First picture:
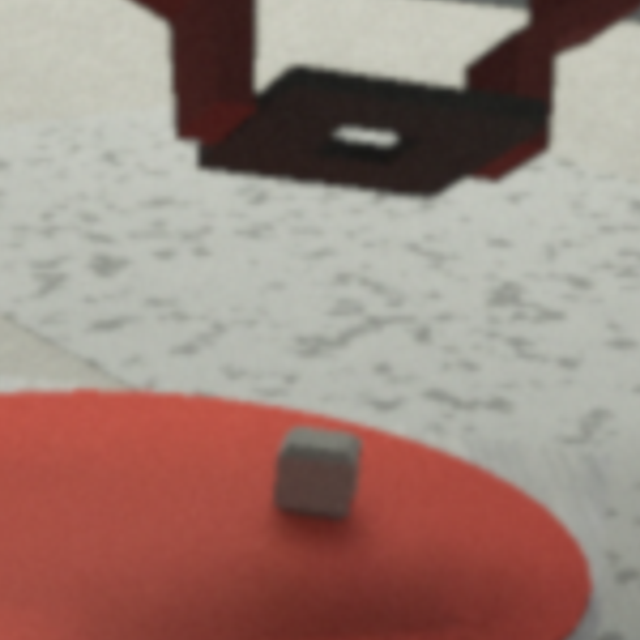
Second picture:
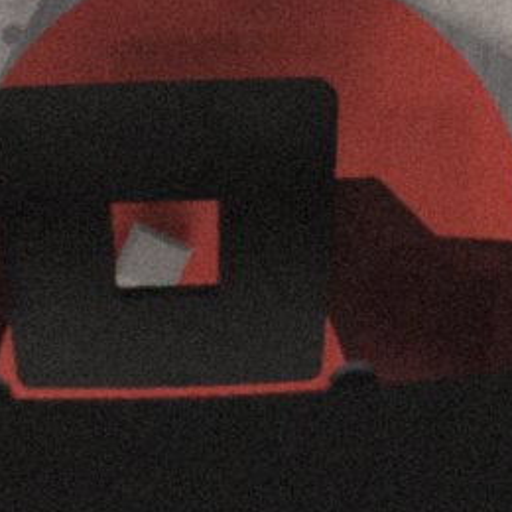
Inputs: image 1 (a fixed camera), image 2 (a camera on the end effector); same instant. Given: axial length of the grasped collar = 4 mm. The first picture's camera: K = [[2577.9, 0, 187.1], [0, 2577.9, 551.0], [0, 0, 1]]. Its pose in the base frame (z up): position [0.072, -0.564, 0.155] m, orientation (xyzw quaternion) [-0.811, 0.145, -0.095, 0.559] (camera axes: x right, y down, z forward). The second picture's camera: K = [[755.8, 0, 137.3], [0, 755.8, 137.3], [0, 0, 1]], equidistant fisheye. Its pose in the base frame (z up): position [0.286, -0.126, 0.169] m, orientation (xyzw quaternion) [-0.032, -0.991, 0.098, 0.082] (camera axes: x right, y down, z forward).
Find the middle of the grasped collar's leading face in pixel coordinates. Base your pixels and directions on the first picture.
(367, 147)
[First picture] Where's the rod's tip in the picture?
(321, 438)
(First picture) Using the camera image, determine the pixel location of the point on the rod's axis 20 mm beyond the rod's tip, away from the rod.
(331, 339)
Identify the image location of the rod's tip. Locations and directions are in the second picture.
(152, 262)
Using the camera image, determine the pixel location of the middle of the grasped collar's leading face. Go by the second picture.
(165, 239)
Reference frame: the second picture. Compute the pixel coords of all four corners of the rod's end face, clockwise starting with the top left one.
(140, 231), (183, 251), (164, 294), (120, 274)
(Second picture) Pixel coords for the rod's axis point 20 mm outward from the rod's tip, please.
(161, 255)
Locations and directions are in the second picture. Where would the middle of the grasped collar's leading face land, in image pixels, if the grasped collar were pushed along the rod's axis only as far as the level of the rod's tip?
(138, 266)
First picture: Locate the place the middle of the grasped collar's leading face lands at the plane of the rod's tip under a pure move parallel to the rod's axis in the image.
(336, 436)
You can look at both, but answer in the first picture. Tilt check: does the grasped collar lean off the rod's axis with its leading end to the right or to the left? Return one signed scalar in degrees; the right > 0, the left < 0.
5
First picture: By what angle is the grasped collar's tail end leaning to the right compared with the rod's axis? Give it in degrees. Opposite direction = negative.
-5
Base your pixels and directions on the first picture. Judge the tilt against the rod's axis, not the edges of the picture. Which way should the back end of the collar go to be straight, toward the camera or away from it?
Toward the camera, by 31°.
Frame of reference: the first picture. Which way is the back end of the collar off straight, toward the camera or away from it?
Away from the camera, by 31°.
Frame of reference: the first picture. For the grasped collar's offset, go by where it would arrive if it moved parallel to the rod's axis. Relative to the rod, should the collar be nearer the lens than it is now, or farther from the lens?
Nearer
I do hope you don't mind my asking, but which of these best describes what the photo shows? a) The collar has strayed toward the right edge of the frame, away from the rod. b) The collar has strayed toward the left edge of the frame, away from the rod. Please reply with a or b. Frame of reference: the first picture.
a
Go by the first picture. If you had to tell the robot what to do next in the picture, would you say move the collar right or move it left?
I'd say move it left.
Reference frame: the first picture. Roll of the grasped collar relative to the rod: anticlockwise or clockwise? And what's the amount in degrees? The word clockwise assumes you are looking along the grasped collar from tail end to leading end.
anticlockwise, 28°
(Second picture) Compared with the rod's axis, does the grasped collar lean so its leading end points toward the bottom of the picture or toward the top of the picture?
up
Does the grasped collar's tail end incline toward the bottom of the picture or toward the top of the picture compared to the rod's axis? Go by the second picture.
down
